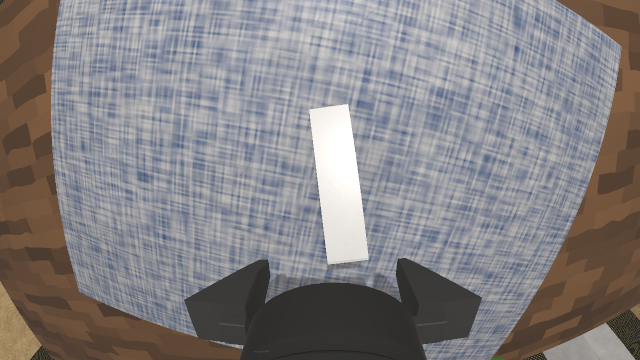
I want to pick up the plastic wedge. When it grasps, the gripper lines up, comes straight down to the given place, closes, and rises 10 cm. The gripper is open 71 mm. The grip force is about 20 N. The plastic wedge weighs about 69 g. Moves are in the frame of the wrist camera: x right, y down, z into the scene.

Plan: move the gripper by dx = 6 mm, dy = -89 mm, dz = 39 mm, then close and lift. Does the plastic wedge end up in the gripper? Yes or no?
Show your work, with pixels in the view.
Open fingertips: (287, 120) and (391, 119)
Their height above the table: 20 mm
Way in: clear.
Between the pads: nothing. They close 10 mm short of it.
Answer: No
